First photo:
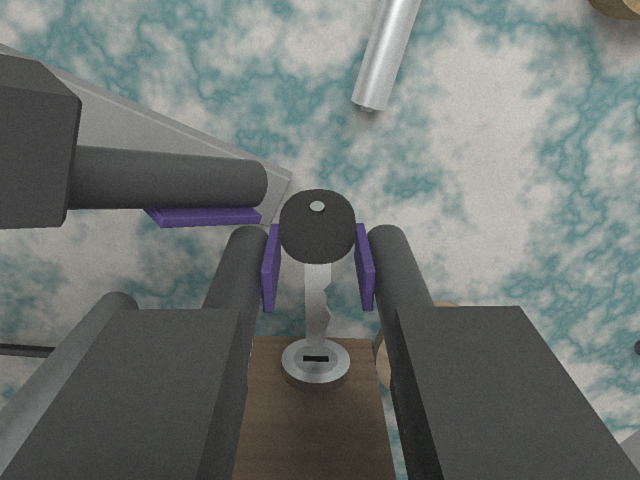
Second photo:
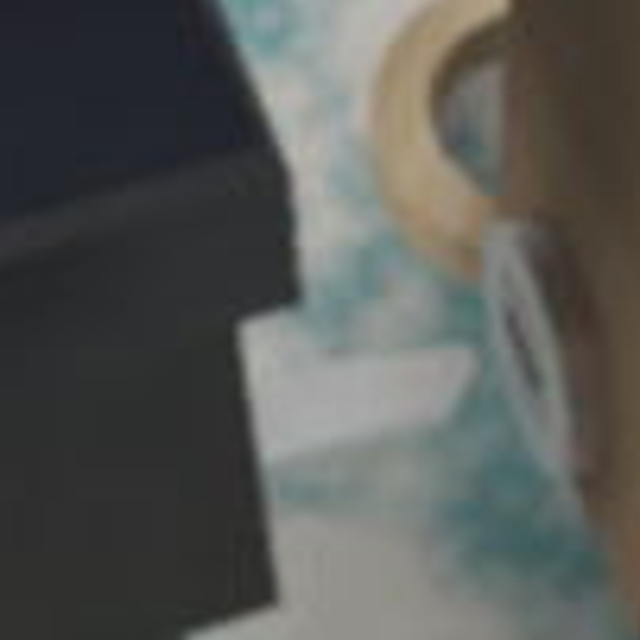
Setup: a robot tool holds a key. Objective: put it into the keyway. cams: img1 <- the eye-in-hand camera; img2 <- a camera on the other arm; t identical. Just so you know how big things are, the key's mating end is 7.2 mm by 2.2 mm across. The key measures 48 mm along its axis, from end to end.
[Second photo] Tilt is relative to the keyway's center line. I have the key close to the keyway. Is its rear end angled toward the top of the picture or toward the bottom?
Bottom
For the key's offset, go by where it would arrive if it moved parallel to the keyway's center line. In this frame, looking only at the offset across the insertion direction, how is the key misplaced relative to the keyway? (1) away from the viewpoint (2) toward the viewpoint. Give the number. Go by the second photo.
1
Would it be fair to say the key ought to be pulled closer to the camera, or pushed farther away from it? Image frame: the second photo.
pulled
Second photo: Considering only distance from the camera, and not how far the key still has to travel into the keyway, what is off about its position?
It is too far from the camera
